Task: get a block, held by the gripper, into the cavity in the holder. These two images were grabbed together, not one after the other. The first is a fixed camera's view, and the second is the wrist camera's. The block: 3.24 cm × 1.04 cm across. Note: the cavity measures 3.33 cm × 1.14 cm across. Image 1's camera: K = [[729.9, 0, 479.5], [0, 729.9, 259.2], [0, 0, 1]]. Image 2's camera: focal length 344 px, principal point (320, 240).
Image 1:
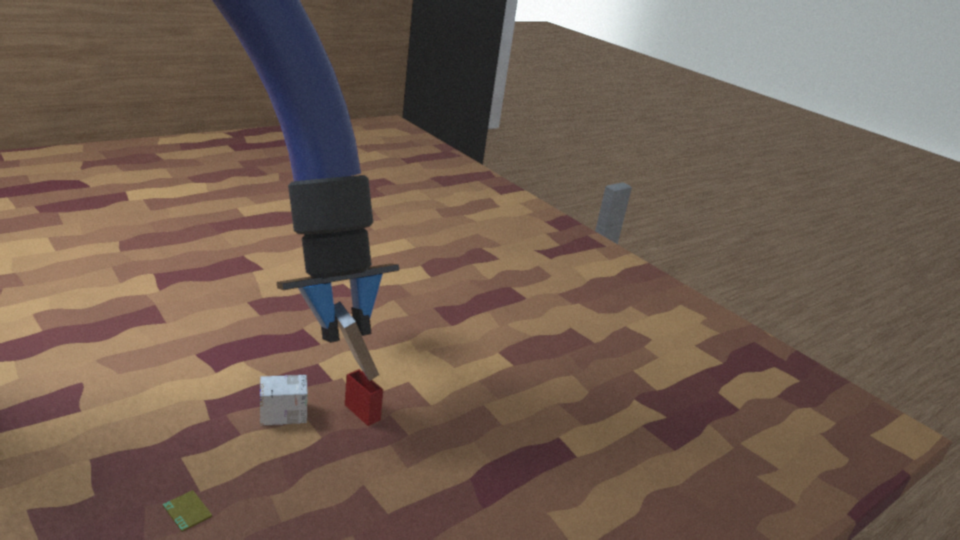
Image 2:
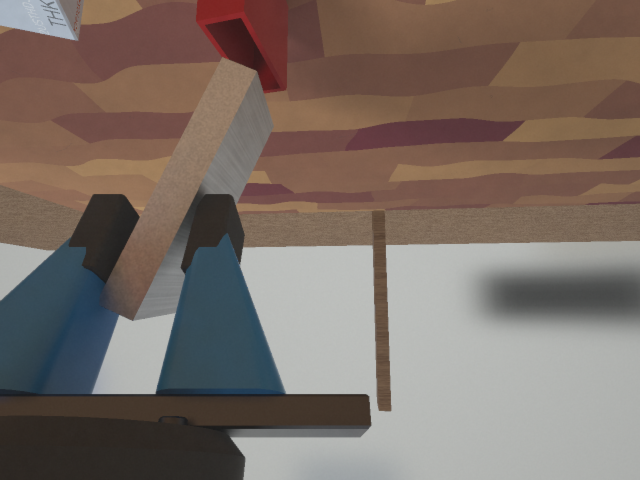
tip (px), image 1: (367, 367)
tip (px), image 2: (252, 96)
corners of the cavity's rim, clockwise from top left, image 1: (348, 374), (358, 370), (380, 388), (370, 393)
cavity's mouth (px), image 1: (364, 381)
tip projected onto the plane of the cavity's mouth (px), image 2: (253, 56)
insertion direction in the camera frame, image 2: [0.00, -0.98, 0.18]
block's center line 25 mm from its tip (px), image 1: (359, 349)
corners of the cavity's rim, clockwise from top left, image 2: (204, 24), (240, 17), (280, 88), (252, 92)
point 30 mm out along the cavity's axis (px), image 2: (244, 145)
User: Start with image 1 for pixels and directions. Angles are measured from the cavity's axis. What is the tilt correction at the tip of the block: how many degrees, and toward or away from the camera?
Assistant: 13° toward the camera
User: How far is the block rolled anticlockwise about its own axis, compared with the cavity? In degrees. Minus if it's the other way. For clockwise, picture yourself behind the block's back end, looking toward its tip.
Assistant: -13
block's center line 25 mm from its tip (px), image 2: (217, 165)
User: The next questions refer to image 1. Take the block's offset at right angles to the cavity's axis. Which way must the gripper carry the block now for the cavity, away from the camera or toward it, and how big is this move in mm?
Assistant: Toward the camera, 2.9 mm.
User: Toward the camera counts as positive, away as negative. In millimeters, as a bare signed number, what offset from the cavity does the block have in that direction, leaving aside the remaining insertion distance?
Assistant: -2.9
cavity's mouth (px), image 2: (247, 60)
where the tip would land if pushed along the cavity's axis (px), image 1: (366, 379)
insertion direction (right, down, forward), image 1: [-0.13, 0.88, 0.46]
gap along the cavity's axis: 14.3 mm
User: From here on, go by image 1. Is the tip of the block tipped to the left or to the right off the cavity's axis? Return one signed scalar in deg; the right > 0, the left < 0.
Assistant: 20
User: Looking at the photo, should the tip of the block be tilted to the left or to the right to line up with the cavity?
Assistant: To the left.
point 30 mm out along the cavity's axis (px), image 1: (366, 355)
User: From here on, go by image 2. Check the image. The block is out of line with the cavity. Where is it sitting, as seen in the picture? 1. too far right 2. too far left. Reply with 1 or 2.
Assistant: 1
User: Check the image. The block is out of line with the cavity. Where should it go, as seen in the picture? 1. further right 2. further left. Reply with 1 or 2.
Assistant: 2
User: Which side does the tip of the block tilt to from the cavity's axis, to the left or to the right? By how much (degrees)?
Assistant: 22 degrees right
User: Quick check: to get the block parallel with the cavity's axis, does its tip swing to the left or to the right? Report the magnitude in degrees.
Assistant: 22 degrees left
